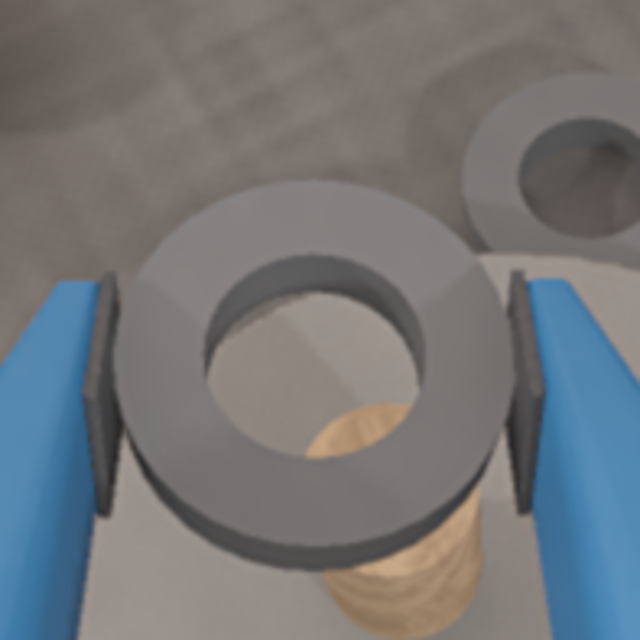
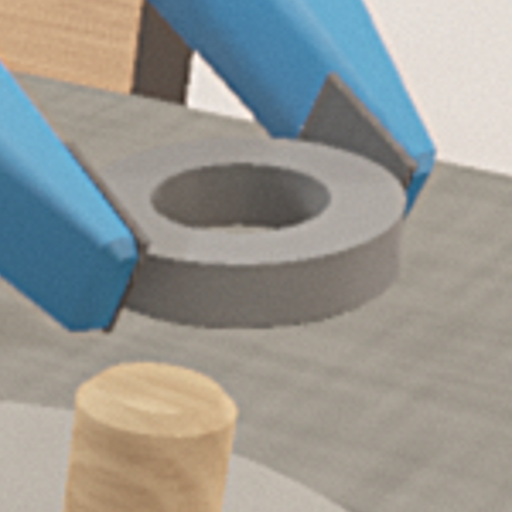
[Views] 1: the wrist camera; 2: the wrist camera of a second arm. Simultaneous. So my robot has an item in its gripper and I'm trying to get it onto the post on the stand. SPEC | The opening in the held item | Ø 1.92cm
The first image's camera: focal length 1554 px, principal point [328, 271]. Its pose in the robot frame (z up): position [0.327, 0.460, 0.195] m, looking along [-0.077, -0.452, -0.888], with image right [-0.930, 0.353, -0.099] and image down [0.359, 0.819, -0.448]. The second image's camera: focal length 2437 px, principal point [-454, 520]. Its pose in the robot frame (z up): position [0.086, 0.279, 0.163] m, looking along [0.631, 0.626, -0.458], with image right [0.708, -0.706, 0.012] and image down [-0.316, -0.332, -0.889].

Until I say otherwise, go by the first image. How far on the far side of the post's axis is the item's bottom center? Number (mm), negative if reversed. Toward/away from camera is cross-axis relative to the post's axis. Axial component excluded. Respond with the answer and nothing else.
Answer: 4.7
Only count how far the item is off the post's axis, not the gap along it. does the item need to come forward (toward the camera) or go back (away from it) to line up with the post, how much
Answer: forward, 4.7 mm
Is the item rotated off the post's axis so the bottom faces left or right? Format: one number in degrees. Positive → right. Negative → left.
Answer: -7
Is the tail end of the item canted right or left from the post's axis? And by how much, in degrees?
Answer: Right, 7°
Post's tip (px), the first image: [386, 480]
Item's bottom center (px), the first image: [312, 387]
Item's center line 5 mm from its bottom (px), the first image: [314, 365]
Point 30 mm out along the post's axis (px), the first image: [362, 360]
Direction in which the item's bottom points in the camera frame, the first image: [-0.03, 0.45, 0.89]
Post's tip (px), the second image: [158, 387]
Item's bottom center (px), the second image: [237, 261]
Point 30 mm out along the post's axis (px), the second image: [193, 138]
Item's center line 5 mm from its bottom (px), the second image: [238, 220]
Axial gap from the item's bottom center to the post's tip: 16.0 mm
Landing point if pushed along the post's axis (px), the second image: [217, 391]
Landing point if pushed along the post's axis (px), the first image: [330, 448]
